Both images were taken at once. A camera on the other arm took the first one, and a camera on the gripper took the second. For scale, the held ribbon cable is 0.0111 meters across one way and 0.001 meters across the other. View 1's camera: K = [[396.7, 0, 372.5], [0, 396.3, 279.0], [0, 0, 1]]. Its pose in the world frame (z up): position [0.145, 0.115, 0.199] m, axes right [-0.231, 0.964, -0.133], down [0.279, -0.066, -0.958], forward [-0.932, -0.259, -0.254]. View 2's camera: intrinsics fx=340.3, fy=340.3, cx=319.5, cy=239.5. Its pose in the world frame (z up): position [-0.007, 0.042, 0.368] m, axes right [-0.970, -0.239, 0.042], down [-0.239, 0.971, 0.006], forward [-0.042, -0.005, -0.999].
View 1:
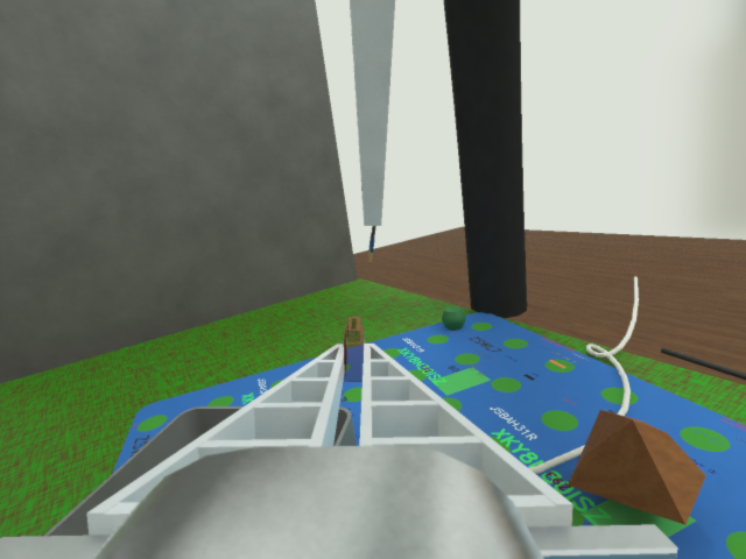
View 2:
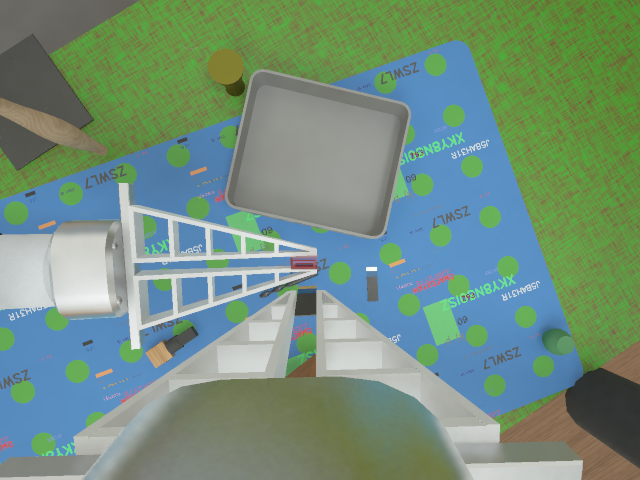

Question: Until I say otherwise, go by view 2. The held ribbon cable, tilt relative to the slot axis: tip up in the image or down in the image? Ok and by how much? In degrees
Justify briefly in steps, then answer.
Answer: Tip at (307, 286)
30 mm back along its center line: (305, 310)
If it were straight, that would be at (306, 302)
The difference has a component of 8.1 px down in the image
At about 1.88 px/mm, that's 8.1 / 1.88 = 4.3 mm
Its back end leans asin(4.3 / 30) = 8° that way, so its tip points up in the image
Answer: Up, 8°
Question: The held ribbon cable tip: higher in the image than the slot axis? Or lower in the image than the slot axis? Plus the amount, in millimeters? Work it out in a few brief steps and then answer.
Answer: Tip at (307, 286), slot at (303, 265)
Gap along the axis ≈ 28.6 mm
Pushed straight in, it lands at (308, 275)
Its miss has a component of 10.4 px down in the image
Scale that way ≈ 1.44 px/mm
Offset = 10.4 / 1.44 = 7.2 mm
Answer: Lower, 7.2 mm
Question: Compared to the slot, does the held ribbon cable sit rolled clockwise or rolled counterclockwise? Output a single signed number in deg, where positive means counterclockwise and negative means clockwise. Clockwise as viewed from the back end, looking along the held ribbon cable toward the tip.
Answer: 3
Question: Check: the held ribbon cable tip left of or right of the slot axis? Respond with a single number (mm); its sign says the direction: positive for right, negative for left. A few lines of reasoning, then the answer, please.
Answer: Tip at (307, 286), slot at (303, 265)
Gap along the axis ≈ 28.6 mm
Pushed straight in, it lands at (308, 275)
Its miss has a component of 4.7 px right
Scale that way ≈ 1.47 px/mm
Offset = 4.7 / 1.47 = 3.2 mm
Answer: 3.2
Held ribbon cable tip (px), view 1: (369, 258)
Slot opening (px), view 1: (353, 323)
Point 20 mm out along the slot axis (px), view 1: (352, 280)
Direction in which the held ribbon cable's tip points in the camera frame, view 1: [-0.14, 0.95, 0.28]
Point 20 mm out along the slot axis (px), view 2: (302, 271)
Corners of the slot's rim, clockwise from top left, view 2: (295, 264), (312, 263), (312, 266), (295, 266)
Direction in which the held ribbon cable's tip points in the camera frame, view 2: [-0.01, -0.27, 0.96]
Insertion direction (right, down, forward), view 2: [-0.01, -0.13, 0.99]
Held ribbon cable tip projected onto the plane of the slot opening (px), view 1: (370, 320)
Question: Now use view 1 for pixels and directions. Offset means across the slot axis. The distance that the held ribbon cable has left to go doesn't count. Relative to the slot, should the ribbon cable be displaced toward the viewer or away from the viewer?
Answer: Toward the viewer
